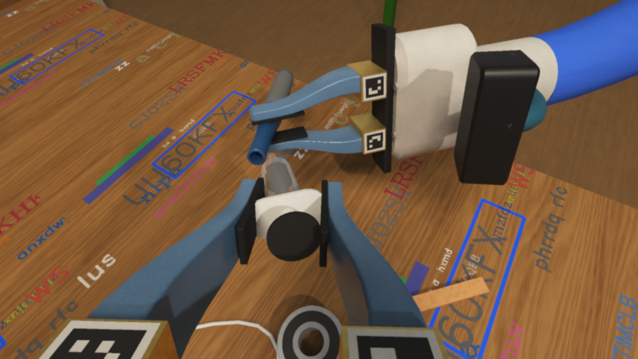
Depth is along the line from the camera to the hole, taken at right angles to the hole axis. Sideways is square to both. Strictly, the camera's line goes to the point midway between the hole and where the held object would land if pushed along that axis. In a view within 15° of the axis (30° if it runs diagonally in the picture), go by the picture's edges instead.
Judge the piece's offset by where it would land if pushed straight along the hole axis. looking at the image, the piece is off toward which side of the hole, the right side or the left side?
the right side
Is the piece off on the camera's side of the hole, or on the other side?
the camera's side
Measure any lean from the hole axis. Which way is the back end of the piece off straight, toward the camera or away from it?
Toward the camera, by 17.0°.
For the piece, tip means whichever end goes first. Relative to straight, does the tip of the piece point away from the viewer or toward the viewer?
away
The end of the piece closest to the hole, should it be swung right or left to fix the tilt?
It should be swung right.
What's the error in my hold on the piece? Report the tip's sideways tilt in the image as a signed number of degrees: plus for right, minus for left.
-8.7°
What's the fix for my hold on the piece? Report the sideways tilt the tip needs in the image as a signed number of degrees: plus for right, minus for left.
8.7°
